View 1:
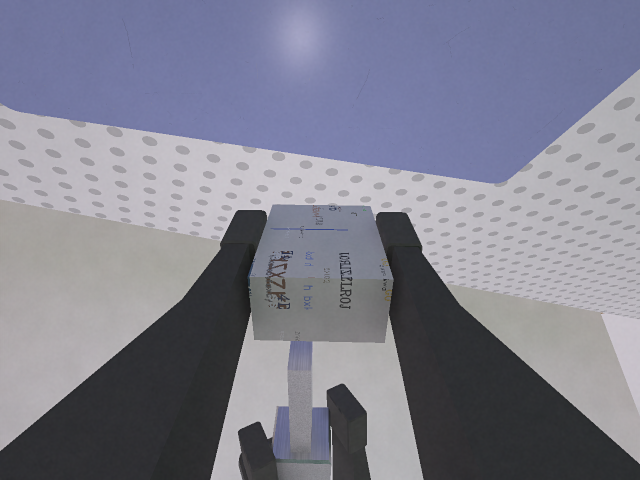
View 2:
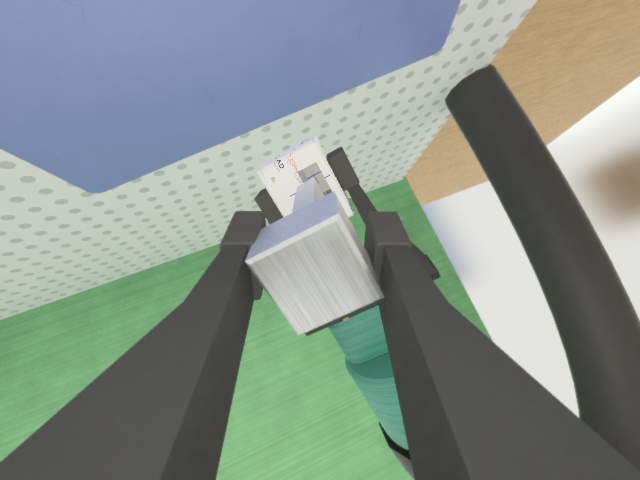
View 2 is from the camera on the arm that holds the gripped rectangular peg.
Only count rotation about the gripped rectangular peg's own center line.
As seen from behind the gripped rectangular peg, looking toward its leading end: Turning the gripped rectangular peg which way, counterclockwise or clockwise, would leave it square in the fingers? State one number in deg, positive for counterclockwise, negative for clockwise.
-29
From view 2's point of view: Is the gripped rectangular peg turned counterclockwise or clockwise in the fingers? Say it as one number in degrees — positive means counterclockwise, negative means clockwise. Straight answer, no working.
29
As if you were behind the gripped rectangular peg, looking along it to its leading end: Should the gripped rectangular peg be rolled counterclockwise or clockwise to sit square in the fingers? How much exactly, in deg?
29° clockwise
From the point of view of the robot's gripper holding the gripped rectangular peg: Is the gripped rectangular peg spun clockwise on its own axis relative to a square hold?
No
